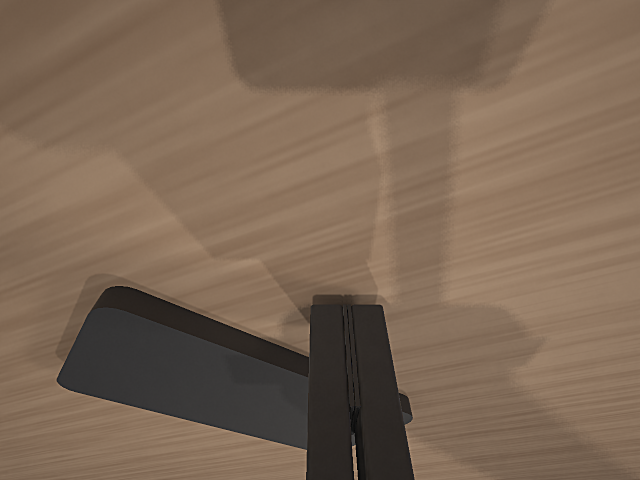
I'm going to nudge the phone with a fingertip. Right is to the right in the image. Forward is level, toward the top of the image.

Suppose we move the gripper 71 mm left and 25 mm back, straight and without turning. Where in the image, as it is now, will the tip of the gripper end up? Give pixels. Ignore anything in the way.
(162, 359)

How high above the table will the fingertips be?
4 mm

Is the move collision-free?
No.

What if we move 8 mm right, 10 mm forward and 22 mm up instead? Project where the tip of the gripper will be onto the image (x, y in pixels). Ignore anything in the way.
(381, 369)

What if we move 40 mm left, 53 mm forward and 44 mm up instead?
(89, 368)
